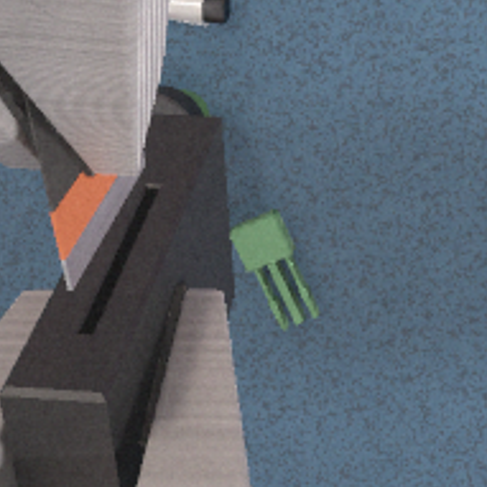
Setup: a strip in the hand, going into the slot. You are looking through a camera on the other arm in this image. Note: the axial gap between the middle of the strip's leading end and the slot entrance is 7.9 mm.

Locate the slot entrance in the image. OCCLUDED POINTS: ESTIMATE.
(122, 252)
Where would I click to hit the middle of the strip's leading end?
(110, 221)
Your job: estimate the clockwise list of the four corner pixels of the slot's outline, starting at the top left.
(147, 185), (159, 185), (92, 332), (77, 331)
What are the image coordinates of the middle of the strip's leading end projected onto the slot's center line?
(115, 201)
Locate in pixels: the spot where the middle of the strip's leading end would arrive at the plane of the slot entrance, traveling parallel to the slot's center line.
(117, 272)
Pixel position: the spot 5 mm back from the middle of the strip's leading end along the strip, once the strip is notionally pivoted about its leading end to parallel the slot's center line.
(106, 187)
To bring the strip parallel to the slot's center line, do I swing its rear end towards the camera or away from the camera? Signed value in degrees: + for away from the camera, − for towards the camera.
-6.8
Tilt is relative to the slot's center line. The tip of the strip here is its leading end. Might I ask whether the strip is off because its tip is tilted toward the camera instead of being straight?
Yes
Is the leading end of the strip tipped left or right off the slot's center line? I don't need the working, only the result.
Right
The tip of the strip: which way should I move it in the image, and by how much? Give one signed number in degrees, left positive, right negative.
3.4°
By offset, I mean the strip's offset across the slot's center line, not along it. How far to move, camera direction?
3.6 mm away from the camera.
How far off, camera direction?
3.6 mm too close to the camera.
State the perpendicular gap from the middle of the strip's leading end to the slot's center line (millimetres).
3.7 mm
